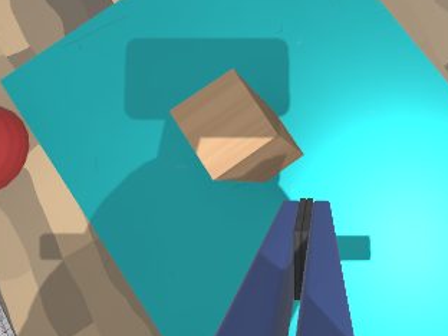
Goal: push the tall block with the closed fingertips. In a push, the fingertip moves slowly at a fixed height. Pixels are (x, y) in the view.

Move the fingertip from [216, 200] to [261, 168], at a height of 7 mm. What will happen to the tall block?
It slides, and turns counterclockwise by about 20° (seen from above).

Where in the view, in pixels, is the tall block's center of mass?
[252, 138]

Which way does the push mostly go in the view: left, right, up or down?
right
